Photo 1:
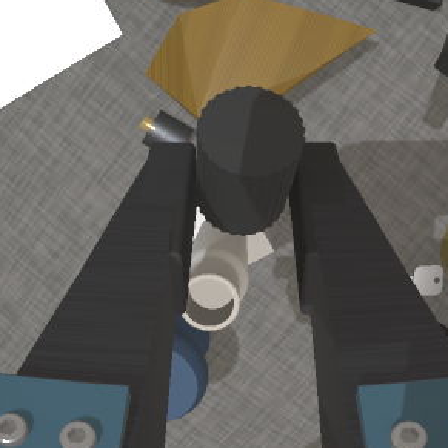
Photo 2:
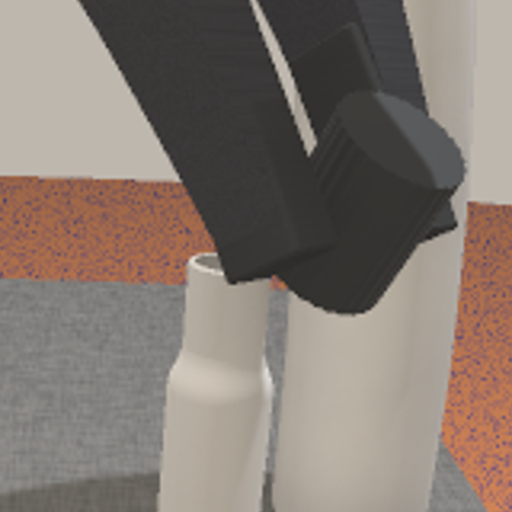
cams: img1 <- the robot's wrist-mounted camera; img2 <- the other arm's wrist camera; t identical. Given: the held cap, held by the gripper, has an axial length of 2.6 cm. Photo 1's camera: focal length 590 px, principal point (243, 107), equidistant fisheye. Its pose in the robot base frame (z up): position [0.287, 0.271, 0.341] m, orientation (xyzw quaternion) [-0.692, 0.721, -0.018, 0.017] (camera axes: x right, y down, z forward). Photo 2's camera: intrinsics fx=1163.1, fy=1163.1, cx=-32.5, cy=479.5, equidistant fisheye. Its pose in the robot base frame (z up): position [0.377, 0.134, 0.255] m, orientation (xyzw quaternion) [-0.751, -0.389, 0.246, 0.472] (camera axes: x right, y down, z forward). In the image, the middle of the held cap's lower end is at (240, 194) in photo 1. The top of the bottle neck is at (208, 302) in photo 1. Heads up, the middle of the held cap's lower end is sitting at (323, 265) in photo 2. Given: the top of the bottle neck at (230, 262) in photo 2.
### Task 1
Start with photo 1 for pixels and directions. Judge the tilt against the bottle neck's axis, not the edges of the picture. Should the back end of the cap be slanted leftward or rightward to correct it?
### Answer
It should be slanted leftward.

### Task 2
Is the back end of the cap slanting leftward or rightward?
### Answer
It slants rightward.

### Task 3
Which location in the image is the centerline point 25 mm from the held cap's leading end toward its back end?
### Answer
(250, 132)

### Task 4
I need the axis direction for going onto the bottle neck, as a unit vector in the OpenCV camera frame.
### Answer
[0.00, 0.05, 1.00]

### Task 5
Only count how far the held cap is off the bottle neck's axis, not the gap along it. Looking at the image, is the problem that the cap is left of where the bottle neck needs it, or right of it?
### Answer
It's right of it.

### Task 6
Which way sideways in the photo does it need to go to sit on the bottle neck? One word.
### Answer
left

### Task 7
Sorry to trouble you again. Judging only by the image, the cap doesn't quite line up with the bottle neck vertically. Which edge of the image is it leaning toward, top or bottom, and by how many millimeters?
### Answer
Top, 26.9 mm

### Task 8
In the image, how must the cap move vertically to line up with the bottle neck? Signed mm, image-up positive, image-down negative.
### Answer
-26.9 mm

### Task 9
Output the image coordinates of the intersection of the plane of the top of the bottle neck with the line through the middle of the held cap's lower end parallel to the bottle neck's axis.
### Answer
(241, 191)

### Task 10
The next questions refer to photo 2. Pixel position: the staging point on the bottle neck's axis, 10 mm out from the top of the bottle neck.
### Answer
(233, 206)

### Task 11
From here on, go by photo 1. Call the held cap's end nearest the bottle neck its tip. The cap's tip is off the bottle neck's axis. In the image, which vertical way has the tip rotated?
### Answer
Down

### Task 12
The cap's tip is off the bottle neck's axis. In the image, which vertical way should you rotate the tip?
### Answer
Up

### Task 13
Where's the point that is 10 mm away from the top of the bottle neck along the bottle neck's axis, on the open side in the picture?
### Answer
(206, 315)

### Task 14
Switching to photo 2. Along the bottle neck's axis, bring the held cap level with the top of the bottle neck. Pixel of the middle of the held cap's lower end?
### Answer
(318, 310)

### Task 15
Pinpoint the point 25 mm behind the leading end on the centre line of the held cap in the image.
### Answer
(399, 143)

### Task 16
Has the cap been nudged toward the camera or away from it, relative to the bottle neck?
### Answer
Toward it

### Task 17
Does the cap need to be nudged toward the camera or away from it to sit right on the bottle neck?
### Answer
Away from it
